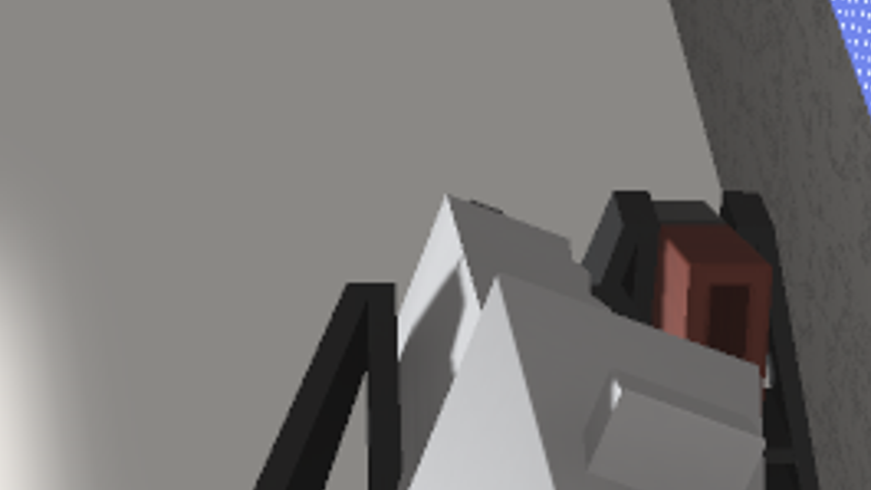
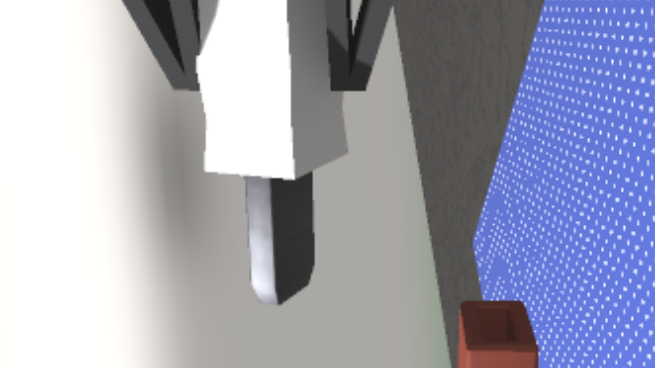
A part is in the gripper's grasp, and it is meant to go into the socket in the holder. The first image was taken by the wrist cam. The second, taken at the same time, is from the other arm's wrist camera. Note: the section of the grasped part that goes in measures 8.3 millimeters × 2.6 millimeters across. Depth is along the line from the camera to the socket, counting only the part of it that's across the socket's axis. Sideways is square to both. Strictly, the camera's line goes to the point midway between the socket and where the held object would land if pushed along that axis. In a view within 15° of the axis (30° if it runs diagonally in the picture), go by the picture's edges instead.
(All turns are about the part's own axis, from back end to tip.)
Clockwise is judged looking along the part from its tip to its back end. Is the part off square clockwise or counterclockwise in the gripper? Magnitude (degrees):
20° counterclockwise
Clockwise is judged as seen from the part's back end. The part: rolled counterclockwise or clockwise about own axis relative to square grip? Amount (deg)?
20° clockwise
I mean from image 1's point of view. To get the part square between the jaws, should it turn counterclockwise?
Yes
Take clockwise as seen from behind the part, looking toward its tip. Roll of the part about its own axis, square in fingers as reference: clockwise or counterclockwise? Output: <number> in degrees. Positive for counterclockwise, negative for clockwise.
-20
